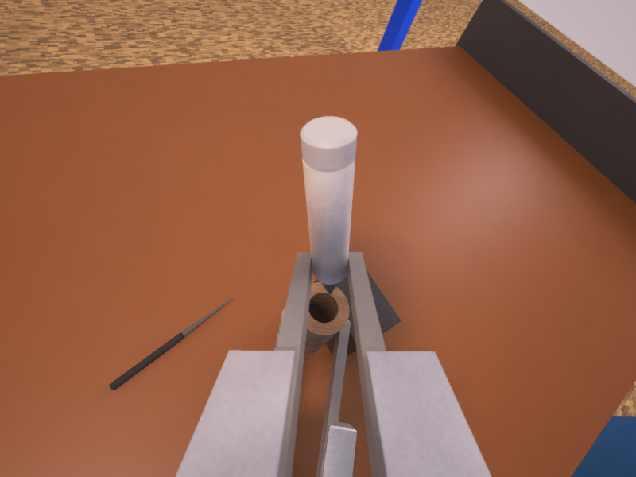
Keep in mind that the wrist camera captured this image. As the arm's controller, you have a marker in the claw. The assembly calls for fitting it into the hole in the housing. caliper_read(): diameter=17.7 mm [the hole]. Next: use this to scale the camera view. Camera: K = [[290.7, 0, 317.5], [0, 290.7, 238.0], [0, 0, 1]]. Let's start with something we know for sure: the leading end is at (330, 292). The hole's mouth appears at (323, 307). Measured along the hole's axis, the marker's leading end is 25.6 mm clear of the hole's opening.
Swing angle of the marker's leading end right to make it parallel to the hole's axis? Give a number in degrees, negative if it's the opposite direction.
-14
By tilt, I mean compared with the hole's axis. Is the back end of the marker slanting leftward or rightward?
It slants leftward.
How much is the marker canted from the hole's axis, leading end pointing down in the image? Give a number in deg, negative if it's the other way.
9
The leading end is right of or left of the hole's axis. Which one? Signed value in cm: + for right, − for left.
-0.25
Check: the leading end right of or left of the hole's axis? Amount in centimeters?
Left, 0.25 cm
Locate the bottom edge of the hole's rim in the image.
(323, 323)
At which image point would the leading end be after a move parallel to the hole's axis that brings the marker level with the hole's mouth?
(319, 308)
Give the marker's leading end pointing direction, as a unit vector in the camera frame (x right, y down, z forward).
[0.04, 0.64, 0.77]
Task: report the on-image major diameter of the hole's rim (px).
31 px
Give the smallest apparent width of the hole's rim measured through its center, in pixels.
29 px
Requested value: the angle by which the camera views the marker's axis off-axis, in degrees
29°
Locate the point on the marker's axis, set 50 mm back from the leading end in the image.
(329, 224)
